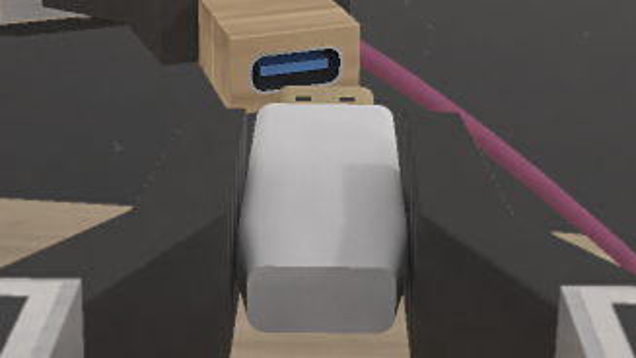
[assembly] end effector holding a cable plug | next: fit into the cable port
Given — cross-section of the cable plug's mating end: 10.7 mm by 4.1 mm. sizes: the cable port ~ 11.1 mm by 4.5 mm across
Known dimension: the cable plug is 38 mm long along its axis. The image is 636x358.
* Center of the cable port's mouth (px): (296, 69)
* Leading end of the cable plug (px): (325, 102)
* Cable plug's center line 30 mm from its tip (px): (322, 245)
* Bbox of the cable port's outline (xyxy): [252, 47, 340, 92]
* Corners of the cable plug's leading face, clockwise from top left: (277, 84), (373, 86), (372, 120), (277, 118)
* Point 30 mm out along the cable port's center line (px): (392, 184)
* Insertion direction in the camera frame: [-0.35, -0.22, 0.91]
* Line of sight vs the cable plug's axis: 23°
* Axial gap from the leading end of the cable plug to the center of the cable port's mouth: 10.2 mm
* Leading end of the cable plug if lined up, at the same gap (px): (324, 102)
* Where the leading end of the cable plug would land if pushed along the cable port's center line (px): (297, 69)
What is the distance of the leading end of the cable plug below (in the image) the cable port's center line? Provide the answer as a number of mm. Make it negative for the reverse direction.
0.0
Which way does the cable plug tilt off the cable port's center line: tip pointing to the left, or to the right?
Right
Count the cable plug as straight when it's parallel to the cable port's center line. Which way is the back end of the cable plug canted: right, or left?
It's canted left.
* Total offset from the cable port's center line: 0.1 mm
